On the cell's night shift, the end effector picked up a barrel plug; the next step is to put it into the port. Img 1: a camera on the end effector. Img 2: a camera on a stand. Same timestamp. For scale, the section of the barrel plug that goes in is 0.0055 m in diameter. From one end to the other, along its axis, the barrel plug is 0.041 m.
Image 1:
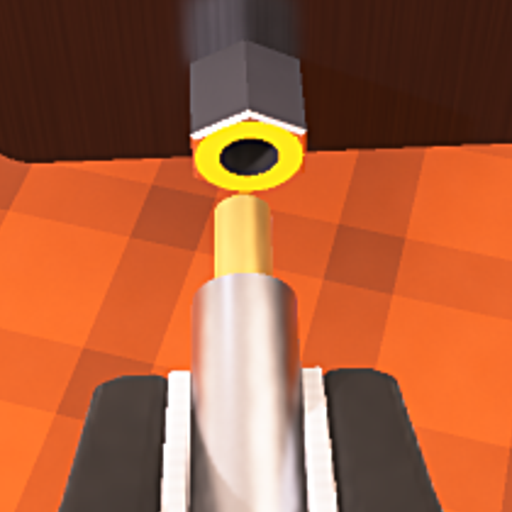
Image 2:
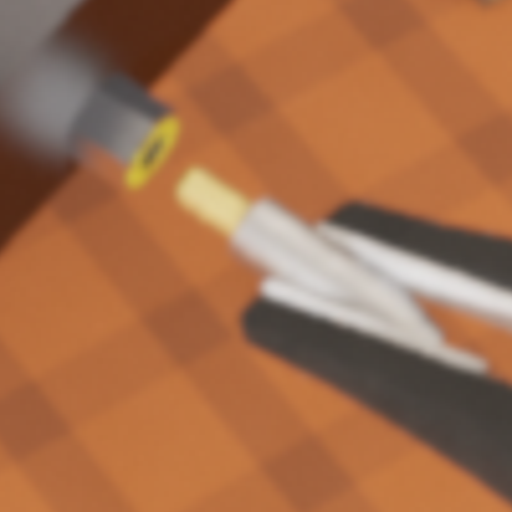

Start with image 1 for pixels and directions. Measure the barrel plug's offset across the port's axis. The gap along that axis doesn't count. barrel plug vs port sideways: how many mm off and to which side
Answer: 0.9 mm, left
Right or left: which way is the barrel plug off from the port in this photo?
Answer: It's off to the left.
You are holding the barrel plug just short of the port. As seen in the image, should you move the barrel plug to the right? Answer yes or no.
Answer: Yes
